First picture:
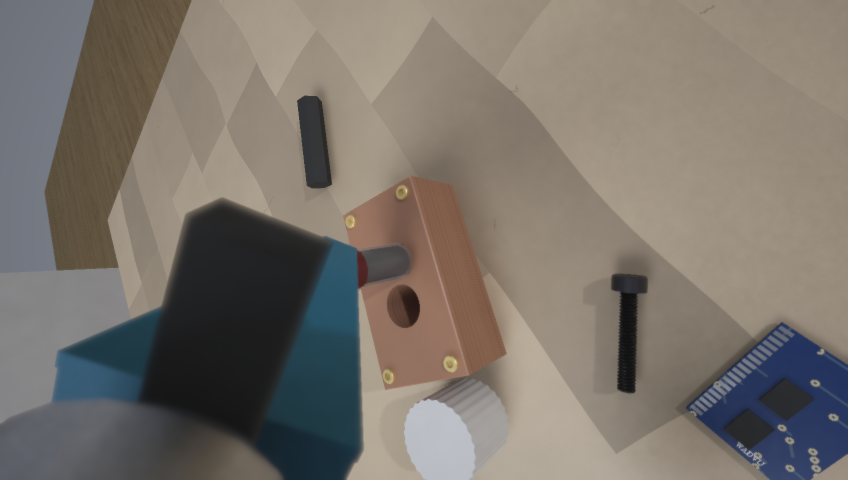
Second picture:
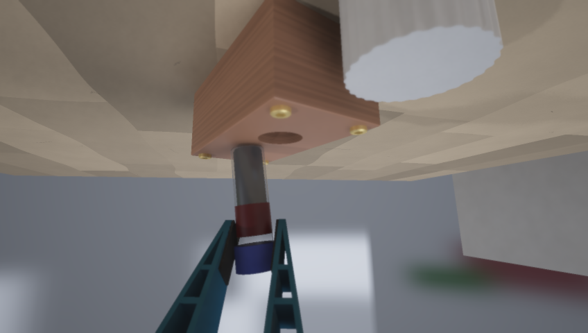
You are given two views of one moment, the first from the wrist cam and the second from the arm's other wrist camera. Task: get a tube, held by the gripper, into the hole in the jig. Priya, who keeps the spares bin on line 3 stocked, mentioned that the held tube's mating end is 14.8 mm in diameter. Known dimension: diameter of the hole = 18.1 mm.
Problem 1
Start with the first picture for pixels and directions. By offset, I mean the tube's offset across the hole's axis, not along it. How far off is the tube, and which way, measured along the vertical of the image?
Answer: 19 mm toward the top
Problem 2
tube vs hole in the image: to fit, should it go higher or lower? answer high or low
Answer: low
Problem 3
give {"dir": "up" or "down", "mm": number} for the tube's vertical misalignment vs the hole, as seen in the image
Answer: {"dir": "up", "mm": 19}
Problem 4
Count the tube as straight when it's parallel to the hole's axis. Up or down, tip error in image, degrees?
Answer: Up 4.8°
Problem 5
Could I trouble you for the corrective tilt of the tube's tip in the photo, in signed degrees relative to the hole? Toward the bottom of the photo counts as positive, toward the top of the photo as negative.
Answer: +4.8°
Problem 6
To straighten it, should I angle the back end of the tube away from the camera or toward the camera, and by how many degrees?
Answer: Toward the camera, 3.5 degrees
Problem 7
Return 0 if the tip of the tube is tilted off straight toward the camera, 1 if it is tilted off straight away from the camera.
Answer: 0
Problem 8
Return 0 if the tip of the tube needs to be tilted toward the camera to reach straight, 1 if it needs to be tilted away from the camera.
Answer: 1
